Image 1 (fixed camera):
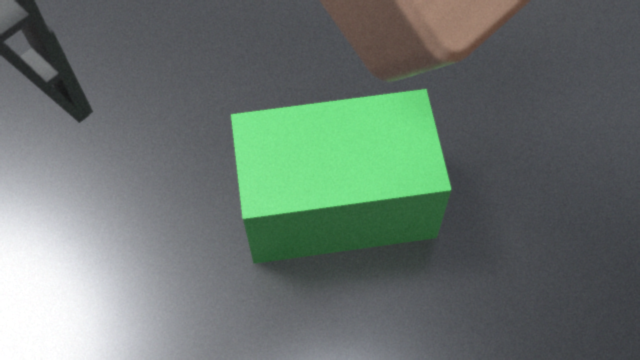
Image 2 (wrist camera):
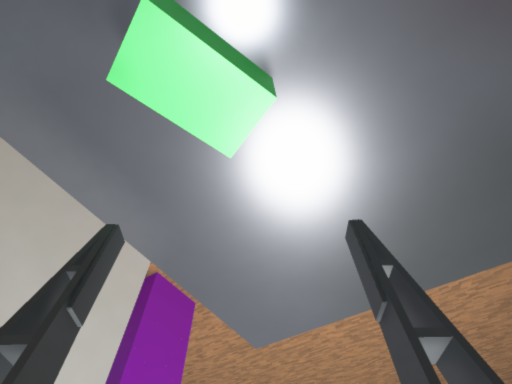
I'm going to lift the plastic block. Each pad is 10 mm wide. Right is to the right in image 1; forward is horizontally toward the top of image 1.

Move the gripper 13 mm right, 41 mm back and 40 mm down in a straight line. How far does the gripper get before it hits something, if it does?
All the way
